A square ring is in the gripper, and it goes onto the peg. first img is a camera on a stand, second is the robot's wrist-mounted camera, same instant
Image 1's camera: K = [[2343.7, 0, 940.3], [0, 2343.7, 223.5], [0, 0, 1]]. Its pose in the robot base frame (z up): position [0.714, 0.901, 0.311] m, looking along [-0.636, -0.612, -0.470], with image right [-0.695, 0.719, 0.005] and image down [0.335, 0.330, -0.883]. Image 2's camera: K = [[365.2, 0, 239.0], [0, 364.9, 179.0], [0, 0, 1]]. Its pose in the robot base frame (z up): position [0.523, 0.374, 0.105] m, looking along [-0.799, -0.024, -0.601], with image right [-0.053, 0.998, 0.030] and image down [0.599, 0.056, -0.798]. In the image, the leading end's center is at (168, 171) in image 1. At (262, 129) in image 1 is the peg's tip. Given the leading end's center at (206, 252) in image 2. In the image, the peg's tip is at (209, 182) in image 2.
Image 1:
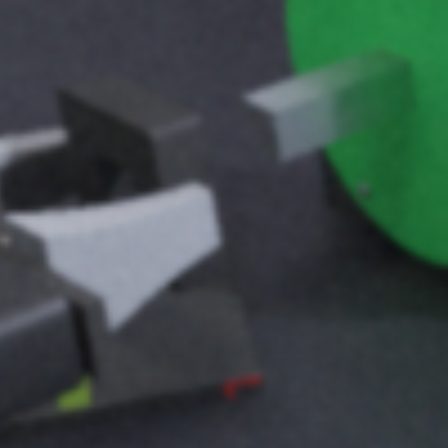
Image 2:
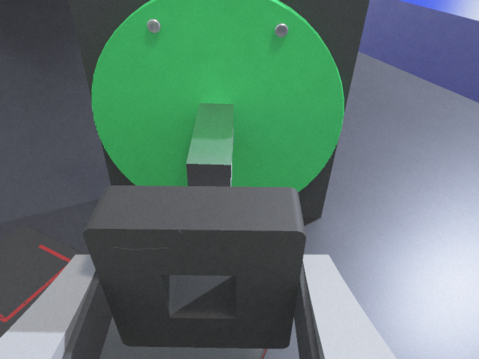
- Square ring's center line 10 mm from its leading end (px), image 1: (134, 184)
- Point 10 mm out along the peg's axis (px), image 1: (230, 141)
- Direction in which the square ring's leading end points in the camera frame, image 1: [0.67, -0.35, 0.66]
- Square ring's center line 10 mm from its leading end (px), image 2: (202, 281)
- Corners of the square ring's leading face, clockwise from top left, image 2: (103, 184), (299, 186), (284, 303), (136, 301)
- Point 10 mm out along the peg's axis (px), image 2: (206, 201)
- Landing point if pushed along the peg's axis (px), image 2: (213, 185)
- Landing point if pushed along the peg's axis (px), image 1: (265, 134)

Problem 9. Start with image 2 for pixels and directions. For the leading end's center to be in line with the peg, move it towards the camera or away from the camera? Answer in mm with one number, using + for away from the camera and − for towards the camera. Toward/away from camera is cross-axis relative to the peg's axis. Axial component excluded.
-1.1

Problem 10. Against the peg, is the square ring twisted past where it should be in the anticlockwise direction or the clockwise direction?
anticlockwise

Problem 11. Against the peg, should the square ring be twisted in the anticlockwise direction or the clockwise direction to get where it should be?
clockwise
